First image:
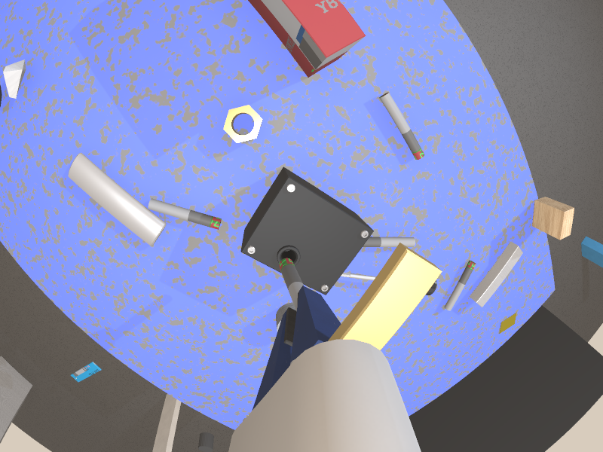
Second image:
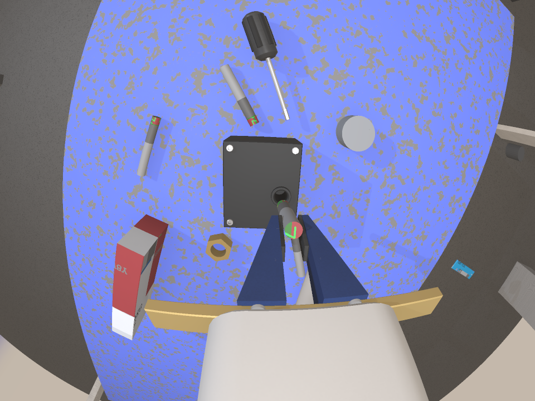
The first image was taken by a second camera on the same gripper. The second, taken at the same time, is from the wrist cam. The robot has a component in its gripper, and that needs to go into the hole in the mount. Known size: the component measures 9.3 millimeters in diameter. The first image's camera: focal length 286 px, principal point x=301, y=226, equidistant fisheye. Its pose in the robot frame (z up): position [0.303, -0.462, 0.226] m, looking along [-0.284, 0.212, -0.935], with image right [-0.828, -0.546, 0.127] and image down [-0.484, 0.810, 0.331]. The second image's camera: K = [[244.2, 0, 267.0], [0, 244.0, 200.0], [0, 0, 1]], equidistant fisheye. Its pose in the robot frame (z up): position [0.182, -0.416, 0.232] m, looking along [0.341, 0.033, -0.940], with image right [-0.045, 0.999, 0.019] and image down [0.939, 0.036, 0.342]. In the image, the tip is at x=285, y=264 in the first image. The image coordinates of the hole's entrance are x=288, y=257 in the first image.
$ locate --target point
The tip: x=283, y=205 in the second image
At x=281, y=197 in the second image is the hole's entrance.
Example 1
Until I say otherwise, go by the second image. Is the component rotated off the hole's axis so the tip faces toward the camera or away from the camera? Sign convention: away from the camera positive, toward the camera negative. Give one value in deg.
9
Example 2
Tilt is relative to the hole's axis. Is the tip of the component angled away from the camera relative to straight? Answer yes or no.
yes
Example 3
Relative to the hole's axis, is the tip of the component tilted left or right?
Left
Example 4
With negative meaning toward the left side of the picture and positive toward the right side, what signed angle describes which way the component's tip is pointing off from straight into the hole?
-2°
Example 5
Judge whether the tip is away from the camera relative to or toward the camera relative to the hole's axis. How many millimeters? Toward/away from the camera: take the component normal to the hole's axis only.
Away, 3 mm
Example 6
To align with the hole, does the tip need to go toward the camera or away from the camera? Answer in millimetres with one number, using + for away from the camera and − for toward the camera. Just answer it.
-3
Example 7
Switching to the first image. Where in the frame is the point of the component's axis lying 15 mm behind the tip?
x=291, y=277
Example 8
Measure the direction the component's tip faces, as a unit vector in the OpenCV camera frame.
[-0.27, -0.41, 0.87]
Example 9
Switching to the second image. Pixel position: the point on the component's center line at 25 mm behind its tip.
x=286, y=213
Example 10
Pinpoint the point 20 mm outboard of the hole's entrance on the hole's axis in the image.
x=283, y=206
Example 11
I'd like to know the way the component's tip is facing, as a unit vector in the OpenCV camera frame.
[-0.02, -0.18, 0.98]
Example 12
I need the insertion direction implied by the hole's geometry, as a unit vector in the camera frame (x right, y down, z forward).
[-0.02, -0.34, 0.94]
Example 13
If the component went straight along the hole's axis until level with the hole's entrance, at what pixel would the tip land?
x=281, y=200
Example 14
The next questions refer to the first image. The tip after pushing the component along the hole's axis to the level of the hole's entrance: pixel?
x=284, y=256
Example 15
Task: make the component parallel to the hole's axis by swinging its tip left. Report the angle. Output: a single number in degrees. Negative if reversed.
-7
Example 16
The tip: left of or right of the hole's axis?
Left
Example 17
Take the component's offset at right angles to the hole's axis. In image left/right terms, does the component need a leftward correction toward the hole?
No
